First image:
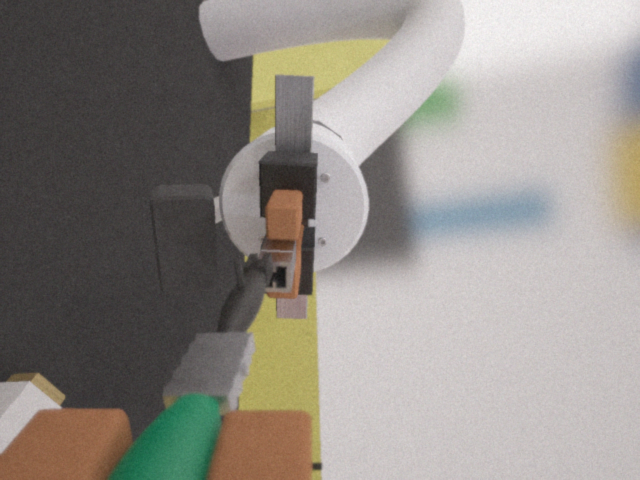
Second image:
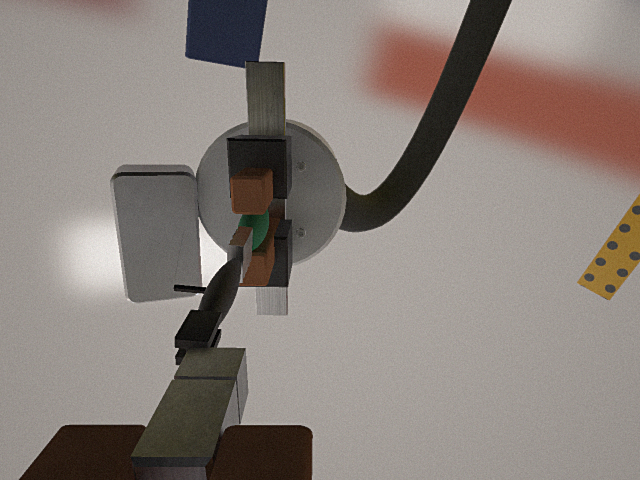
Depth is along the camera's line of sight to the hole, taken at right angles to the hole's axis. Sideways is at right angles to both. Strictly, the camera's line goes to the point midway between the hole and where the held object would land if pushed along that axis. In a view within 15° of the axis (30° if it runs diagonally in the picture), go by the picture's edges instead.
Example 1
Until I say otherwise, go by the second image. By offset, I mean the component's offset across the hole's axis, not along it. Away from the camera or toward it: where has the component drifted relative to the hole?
Toward it
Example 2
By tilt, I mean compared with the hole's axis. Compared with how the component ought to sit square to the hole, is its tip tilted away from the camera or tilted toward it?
Away from the camera
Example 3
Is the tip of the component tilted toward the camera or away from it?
away
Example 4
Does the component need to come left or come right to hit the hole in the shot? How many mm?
Right, 6 mm
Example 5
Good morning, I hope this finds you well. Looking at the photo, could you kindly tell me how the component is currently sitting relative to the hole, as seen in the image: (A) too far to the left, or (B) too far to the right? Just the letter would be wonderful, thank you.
A
